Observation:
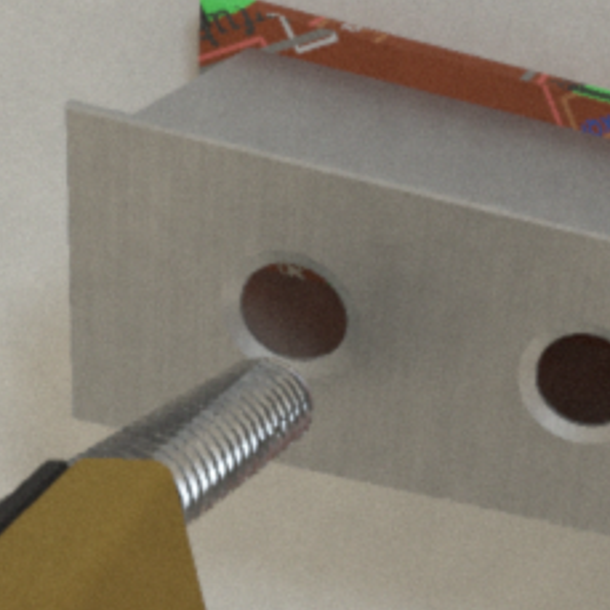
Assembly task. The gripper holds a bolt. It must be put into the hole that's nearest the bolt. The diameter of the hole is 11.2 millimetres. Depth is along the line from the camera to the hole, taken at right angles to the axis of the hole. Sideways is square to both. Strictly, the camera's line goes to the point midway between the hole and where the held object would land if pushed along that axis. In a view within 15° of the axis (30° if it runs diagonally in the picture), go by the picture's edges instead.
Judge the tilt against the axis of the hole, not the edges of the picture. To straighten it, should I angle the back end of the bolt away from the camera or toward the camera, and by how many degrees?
Away from the camera, 7 degrees
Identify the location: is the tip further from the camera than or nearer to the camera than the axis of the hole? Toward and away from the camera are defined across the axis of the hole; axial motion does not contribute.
further
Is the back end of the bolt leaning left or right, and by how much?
Left, 7°
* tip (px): [268, 401]
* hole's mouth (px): [290, 316]
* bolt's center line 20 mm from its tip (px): [182, 459]
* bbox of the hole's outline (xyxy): [236, 265, 344, 364]
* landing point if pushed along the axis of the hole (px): [296, 368]
